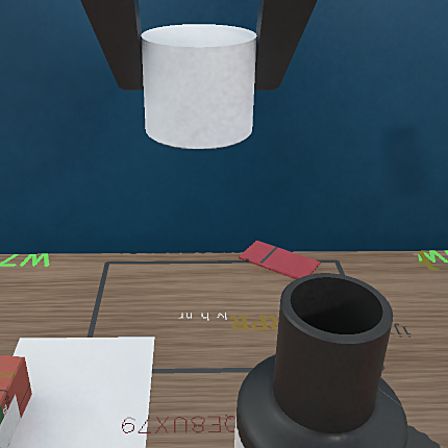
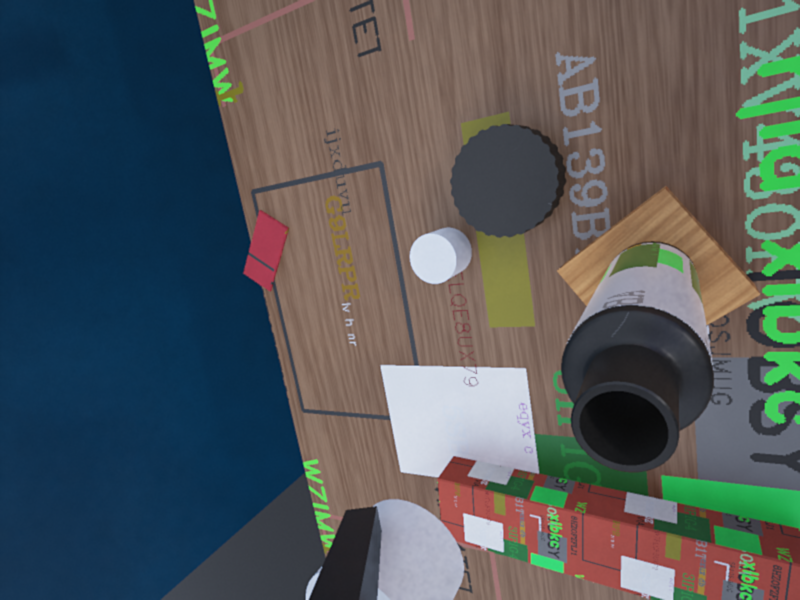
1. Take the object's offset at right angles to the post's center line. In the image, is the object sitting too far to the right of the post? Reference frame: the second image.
No

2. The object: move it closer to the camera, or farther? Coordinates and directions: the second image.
Closer
